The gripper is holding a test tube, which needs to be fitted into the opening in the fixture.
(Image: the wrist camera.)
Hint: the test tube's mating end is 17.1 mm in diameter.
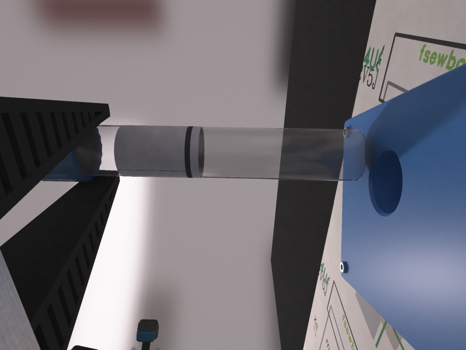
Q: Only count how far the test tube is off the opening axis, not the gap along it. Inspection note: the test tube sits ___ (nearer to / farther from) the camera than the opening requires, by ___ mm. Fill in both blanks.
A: Farther from, 11.2 mm
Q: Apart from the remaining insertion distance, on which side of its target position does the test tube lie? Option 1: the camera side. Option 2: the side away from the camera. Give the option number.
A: 2
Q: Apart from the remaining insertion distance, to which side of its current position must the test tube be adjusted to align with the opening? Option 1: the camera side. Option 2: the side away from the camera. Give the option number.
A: 1
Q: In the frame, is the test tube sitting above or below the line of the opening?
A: Above
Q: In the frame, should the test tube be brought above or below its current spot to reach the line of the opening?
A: Below
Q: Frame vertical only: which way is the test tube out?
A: Toward the top
